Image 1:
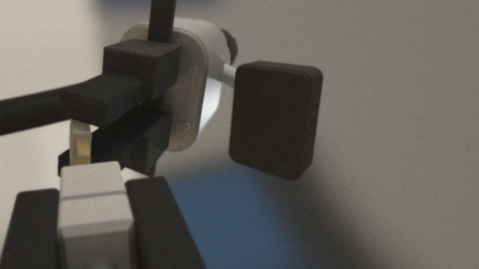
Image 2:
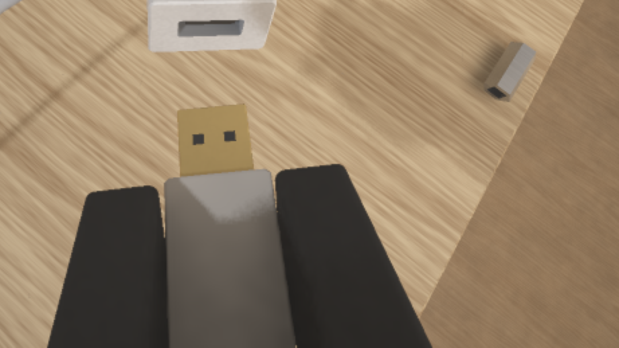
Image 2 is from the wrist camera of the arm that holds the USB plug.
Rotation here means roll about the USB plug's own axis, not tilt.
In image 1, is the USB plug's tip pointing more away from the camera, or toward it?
toward
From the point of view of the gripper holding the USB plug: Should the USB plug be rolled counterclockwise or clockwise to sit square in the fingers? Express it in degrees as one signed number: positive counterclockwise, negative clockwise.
0.0
